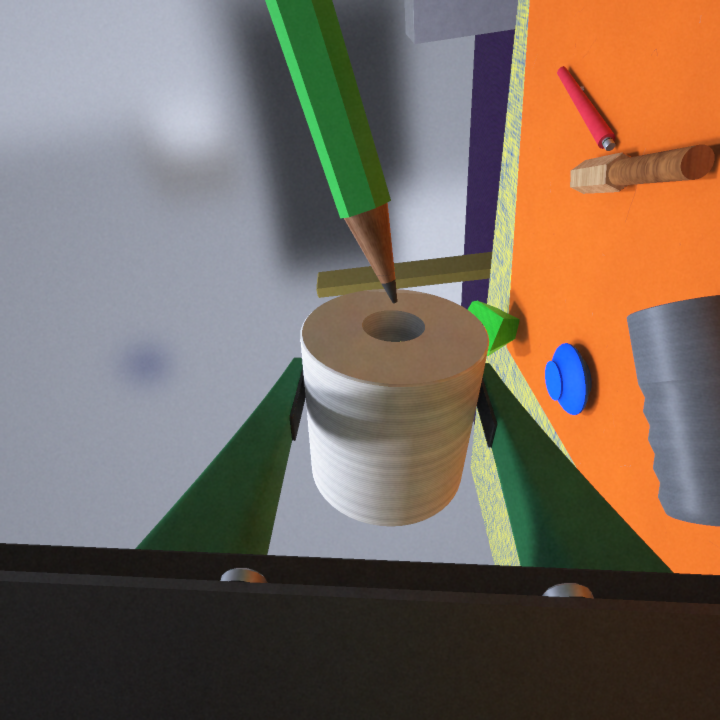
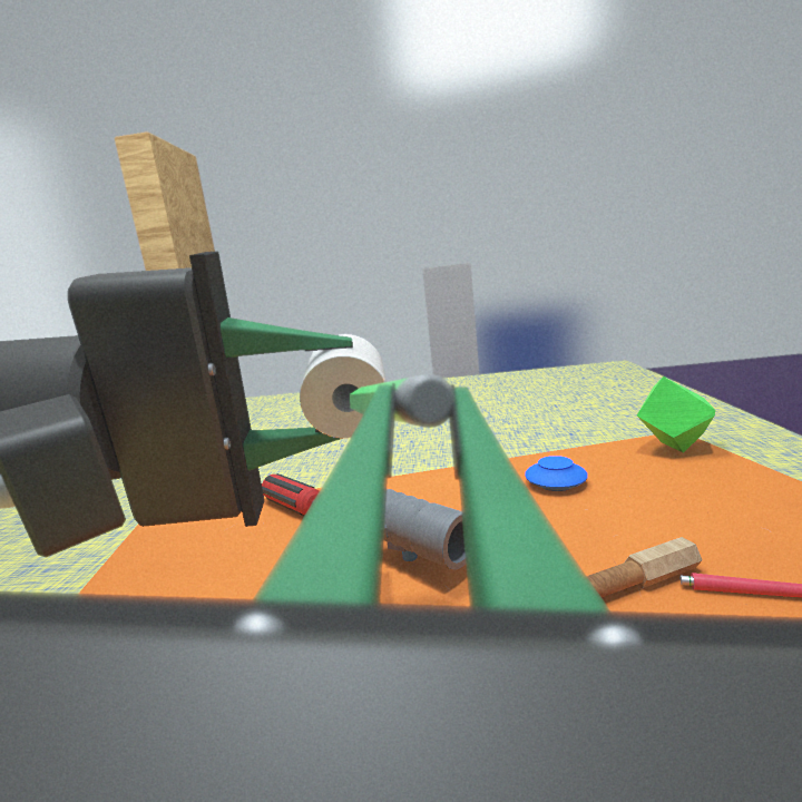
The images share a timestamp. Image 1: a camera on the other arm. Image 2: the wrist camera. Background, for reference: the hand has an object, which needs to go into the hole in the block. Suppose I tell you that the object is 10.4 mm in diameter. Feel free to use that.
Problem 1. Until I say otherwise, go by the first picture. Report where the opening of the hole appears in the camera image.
[393, 325]
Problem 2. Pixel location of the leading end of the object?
[395, 302]
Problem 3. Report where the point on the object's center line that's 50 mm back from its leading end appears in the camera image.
[306, 24]
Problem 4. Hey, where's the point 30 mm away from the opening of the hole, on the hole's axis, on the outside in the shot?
[402, 170]
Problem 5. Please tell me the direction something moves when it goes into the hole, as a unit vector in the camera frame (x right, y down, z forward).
[0.00, 0.82, 0.57]
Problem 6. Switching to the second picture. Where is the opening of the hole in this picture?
[347, 398]
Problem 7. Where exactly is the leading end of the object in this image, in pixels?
[355, 400]
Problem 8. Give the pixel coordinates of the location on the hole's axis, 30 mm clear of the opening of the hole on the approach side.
[345, 425]
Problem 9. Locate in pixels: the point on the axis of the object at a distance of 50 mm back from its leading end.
[375, 400]
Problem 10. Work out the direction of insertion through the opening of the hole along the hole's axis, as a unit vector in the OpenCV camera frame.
[-0.09, -0.35, 0.93]
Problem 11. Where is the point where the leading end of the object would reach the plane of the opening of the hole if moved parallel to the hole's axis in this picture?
[355, 397]
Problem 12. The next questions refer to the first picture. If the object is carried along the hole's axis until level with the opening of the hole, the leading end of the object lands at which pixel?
[394, 317]
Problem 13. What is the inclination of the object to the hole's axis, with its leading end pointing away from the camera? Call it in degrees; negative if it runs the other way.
-9
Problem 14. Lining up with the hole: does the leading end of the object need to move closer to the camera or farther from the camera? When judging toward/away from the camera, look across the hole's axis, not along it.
closer
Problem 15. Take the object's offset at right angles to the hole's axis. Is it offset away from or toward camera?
Away
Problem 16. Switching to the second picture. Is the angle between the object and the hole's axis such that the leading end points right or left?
left
